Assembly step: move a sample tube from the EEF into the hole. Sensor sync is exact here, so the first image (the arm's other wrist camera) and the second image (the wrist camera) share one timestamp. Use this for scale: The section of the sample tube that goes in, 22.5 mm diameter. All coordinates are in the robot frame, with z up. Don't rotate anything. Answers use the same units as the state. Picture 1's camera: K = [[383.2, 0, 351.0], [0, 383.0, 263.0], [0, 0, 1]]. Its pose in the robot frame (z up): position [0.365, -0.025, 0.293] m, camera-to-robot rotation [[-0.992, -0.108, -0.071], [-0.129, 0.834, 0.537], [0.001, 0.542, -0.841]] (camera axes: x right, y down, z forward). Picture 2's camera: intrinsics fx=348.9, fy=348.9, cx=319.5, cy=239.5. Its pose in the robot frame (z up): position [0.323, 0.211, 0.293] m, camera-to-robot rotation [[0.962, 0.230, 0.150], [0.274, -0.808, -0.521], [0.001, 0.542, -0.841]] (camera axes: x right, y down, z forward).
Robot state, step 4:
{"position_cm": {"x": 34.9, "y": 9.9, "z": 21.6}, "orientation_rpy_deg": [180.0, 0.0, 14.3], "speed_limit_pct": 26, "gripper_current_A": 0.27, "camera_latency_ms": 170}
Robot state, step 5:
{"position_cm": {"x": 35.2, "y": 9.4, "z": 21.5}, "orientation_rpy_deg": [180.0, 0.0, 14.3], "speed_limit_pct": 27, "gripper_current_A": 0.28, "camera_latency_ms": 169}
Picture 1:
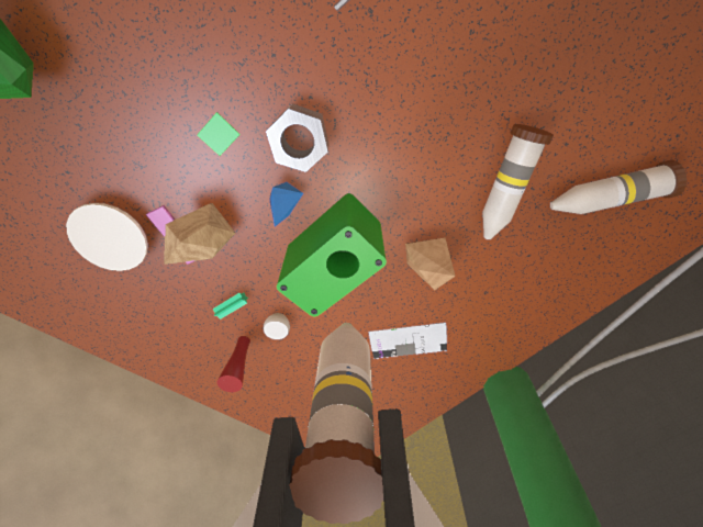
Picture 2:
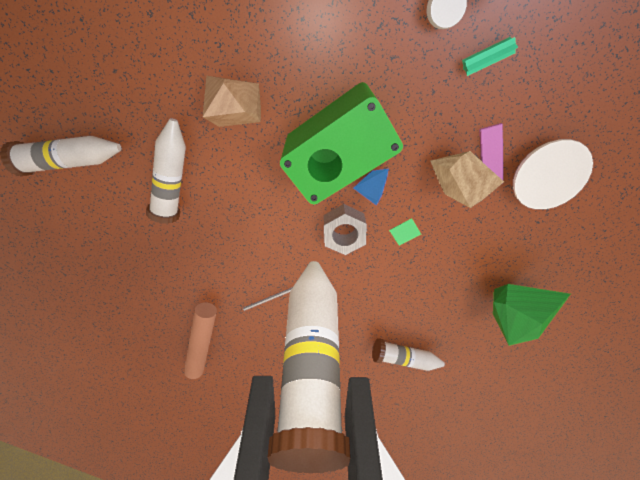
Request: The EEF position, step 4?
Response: {"x": 34.9, "y": 9.9, "z": 21.6}
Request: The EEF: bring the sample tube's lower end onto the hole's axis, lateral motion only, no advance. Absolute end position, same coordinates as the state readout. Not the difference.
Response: {"x": 35.3, "y": 11.5, "z": 21.5}
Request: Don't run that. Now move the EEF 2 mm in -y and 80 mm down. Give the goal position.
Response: {"x": 35.2, "y": 9.2, "z": 13.5}
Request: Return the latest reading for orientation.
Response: [180.0, 0.0, 14.3]
